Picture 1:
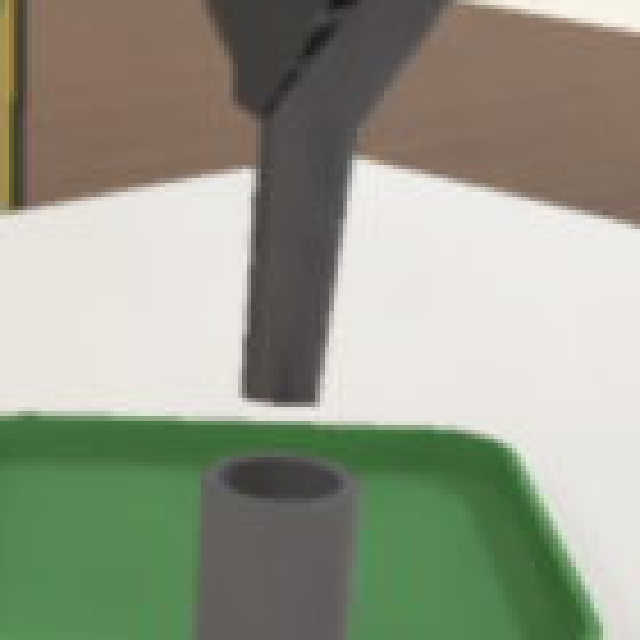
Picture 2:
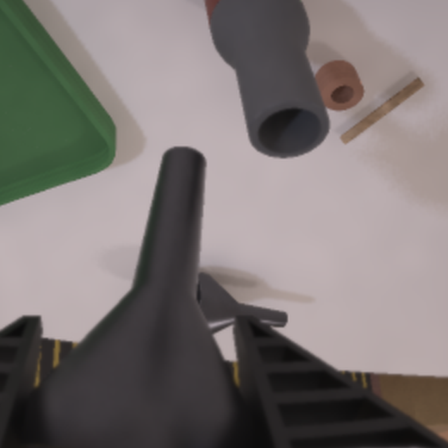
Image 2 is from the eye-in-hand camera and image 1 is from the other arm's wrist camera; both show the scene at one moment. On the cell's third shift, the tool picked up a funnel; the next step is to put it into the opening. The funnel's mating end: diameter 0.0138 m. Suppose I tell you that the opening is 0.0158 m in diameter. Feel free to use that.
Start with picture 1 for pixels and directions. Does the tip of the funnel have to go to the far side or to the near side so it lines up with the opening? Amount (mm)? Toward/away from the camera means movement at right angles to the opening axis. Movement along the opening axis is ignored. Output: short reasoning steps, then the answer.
Picture 1: tip at (279, 399), opening at (280, 478)
Picture 2: tip at (184, 161), opening at (289, 131)
Let g be the gap along the axis, d the offset away from picture 1's camera, and s the offset to the right in picture 1
s ≈ -0.9 mm
In picture 1 it looks 10.8 mm out along the axis: 0.94 g + 0.35 d = 10.8
In picture 2 it looks -26.9 mm across the axis (right is positive): -1.0 d + 0.06 s = -26.9
Solving: g = 1.5 mm, d = 26.8 mm
Answer: 26.8 mm to the near side
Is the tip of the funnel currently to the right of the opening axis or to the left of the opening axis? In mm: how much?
0.9 mm left
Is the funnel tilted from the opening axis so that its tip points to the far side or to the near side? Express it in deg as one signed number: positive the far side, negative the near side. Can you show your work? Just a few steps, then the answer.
If it were straight, the funnel would be seen about 72° from end-on
It's seen about 81° from end-on
Its back end leans 81 - 72 = 9° to the far side, so its tip points to the near side
Answer: -9
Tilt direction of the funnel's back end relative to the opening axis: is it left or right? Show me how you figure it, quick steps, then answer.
Tip at (279, 399)
30 mm back along its center line: (302, 182)
If it were straight, that would be at (290, 186)
The difference has a component of 11.2 px right
At about 7.44 px/mm, that's 11.2 / 7.44 = 1.5 mm
Its back end leans asin(1.5 / 30) = 3° that way, so its tip points left
Answer: Right
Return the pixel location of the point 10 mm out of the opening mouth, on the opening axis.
(285, 403)
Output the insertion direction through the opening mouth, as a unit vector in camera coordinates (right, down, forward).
[0.00, 0.92, 0.38]
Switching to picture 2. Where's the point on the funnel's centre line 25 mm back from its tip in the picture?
(171, 247)
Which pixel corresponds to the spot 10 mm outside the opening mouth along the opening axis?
(297, 163)
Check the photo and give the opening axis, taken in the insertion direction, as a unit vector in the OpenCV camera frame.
[0.00, -0.87, 0.50]
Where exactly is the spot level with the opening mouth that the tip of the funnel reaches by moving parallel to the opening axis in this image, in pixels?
(183, 156)
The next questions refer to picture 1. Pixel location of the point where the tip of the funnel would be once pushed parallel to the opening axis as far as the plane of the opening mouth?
(278, 411)
